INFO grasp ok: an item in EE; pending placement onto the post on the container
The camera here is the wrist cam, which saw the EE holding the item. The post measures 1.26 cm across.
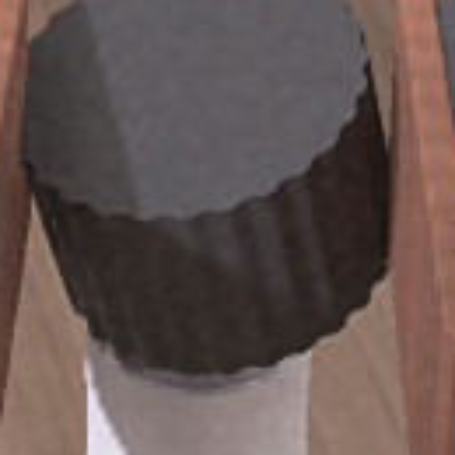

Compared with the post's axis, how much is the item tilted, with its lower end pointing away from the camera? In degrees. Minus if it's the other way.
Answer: 1

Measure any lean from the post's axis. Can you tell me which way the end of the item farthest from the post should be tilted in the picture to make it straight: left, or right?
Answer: Right

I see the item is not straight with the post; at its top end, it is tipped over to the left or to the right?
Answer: It is tipped to the left.
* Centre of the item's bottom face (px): (228, 233)
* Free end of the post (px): (198, 298)
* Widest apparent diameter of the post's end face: 229 px
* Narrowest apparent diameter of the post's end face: 182 px
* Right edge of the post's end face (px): (313, 301)
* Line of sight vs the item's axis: 41°
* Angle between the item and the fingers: 75°
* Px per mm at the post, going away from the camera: 14.5
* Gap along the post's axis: 5.2 mm
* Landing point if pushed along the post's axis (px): (226, 295)
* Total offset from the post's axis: 1.5 mm
